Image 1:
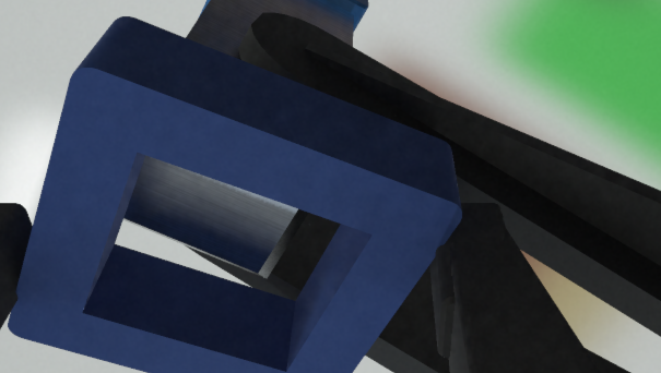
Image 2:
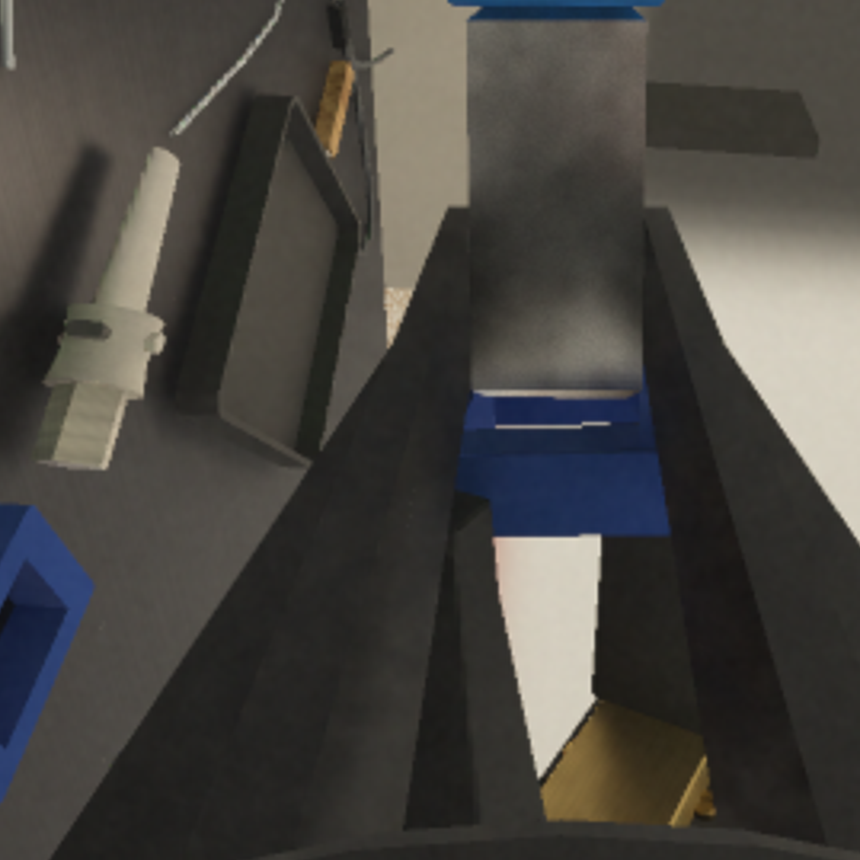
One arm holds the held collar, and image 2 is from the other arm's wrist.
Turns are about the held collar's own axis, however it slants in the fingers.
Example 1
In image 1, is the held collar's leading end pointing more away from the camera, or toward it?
Away
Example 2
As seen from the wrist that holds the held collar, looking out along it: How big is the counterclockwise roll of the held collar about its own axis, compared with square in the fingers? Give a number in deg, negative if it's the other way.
-25
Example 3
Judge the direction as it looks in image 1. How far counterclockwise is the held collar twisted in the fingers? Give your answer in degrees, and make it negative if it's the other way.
-25
